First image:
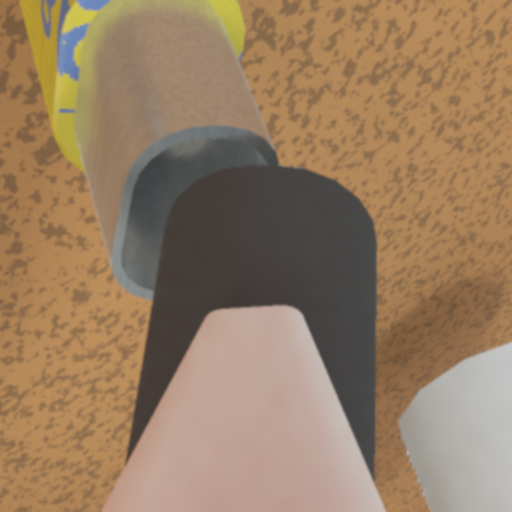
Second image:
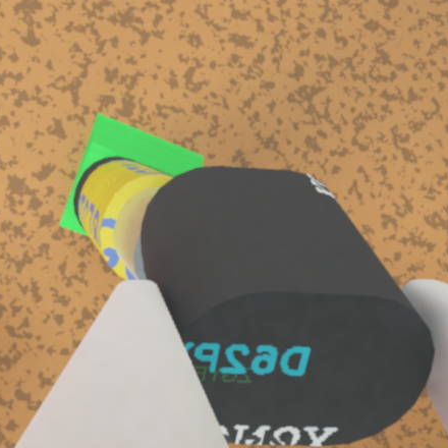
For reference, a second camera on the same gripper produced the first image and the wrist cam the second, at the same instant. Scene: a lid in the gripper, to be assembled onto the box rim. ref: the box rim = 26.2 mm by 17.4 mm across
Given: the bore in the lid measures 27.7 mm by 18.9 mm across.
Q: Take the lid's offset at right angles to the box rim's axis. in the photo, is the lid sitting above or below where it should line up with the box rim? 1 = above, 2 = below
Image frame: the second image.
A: 1
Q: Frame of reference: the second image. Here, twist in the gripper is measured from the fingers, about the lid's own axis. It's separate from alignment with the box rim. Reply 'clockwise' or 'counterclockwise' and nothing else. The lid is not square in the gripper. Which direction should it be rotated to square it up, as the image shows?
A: counterclockwise
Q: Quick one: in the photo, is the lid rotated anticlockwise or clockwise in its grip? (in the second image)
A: It's rotated clockwise in its grip.
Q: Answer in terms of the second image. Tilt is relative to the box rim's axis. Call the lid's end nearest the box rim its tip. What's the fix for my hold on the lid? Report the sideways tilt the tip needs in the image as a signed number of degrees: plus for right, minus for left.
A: -4°
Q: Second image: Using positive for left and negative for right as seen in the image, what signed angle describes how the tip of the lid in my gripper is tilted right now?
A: -4°
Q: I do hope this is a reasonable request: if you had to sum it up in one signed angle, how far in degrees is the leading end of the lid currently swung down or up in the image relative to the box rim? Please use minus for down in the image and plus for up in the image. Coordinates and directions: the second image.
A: +19°
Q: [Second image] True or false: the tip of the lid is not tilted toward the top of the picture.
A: False
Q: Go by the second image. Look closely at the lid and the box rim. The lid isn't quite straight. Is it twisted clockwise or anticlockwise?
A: anticlockwise
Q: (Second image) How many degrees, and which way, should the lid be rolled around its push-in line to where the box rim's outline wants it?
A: 18° clockwise.
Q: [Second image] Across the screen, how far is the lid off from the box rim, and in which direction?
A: 2.3 mm to the right
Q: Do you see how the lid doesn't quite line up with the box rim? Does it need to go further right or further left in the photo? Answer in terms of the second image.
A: It needs to go further left.
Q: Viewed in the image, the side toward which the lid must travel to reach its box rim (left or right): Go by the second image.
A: Left
